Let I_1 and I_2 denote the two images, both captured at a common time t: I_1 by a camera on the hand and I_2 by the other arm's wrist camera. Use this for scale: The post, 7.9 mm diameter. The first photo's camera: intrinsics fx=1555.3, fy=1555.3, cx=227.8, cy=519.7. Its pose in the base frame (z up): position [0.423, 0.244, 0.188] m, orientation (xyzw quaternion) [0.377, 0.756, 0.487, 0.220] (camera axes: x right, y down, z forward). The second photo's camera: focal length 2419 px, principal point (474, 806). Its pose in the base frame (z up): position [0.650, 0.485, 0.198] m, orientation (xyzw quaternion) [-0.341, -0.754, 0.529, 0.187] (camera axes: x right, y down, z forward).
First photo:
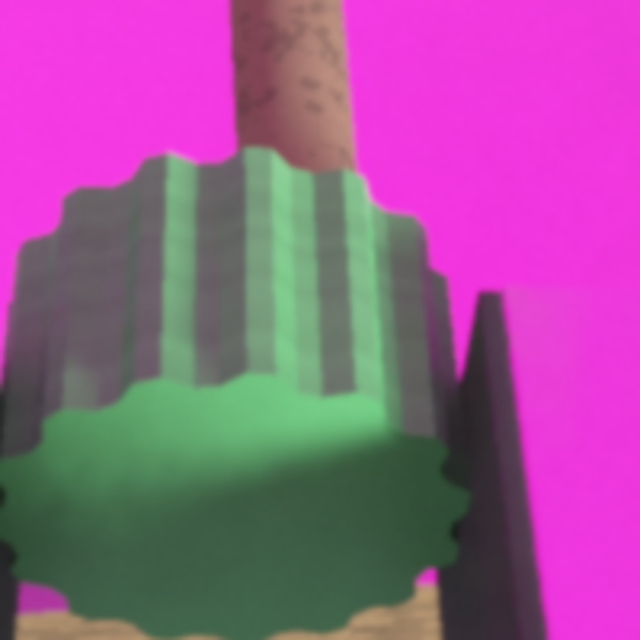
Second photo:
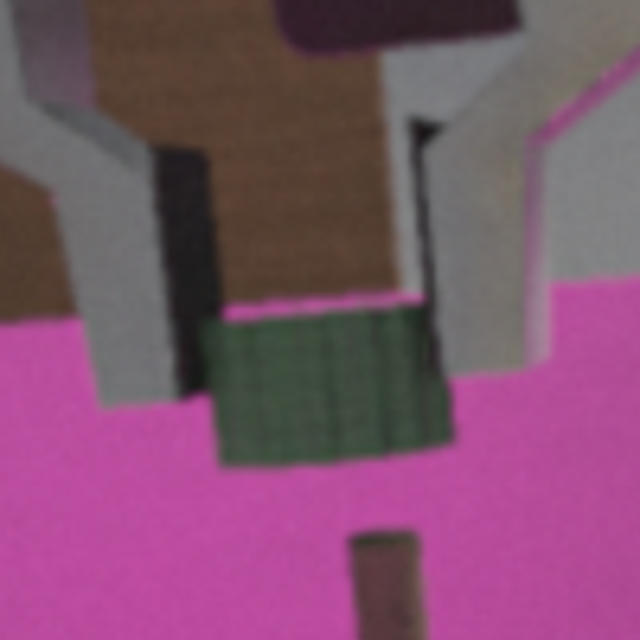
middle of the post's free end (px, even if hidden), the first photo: (300, 244)
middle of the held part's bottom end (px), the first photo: (228, 312)
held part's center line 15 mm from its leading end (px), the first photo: (228, 523)
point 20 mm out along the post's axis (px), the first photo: (319, 528)
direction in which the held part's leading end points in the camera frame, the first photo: [0.00, -0.83, 0.56]
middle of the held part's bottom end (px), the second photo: (337, 455)
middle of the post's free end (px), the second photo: (383, 536)
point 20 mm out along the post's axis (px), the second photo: (365, 349)
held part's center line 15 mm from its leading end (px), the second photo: (322, 313)
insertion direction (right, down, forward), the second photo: [0.08, 0.93, 0.37]
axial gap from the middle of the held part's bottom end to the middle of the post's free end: 8 mm
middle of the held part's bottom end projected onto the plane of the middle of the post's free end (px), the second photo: (344, 527)
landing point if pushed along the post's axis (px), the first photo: (224, 202)

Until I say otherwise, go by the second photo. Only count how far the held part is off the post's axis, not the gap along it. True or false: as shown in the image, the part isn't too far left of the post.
False

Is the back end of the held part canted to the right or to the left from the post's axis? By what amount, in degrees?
0°

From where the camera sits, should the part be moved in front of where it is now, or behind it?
in front

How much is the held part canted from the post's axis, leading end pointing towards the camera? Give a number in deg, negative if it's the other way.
9

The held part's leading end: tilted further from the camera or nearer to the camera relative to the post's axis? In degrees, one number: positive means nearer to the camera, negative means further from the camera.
9
